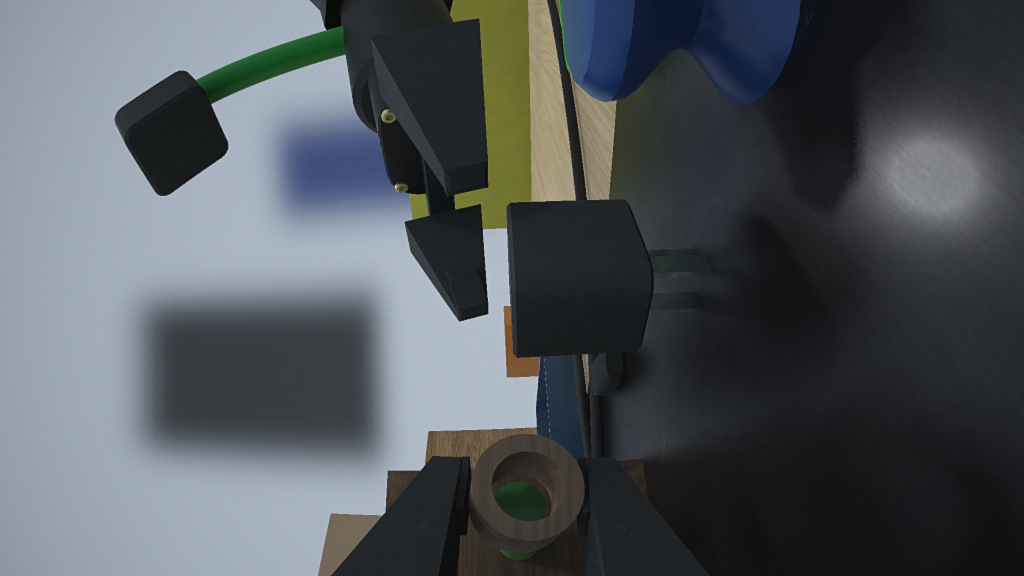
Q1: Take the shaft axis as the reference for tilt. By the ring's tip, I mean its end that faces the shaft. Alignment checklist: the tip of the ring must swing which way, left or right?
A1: right
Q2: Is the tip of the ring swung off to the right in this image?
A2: No.
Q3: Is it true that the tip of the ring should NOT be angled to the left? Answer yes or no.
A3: yes
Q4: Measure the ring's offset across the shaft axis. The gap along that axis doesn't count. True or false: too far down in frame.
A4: True
